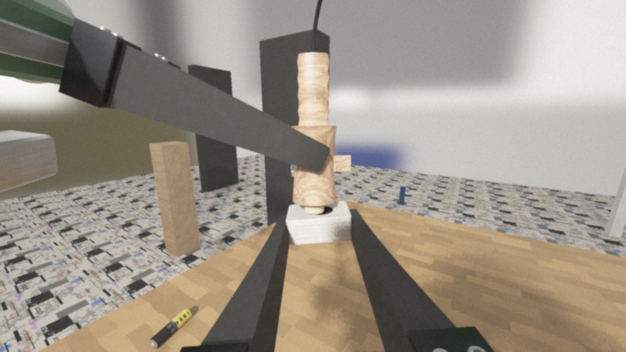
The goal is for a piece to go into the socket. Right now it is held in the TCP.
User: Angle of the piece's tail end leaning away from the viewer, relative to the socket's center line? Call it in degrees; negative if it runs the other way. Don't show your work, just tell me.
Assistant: 5.1
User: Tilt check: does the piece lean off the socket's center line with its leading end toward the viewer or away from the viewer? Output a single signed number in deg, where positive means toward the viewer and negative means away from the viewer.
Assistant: 5.1
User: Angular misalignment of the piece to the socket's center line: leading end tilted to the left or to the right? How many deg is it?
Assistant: Left, 3.9°
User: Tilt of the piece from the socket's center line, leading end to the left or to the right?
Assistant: Left
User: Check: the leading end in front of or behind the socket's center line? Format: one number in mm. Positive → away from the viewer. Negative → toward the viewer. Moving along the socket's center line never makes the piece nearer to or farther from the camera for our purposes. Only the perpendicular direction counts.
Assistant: -3
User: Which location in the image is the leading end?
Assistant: [314, 211]
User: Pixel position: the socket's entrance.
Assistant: [321, 210]
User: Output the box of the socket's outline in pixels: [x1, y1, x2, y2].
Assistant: [310, 206, 332, 214]
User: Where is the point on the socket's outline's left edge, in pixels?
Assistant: [310, 211]
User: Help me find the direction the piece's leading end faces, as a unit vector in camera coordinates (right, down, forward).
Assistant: [0.01, 0.99, 0.15]
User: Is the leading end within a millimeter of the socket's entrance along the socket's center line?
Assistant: Yes
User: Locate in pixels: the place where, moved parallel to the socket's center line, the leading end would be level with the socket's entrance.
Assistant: [314, 212]
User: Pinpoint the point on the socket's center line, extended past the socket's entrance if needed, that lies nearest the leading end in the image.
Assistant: [321, 209]
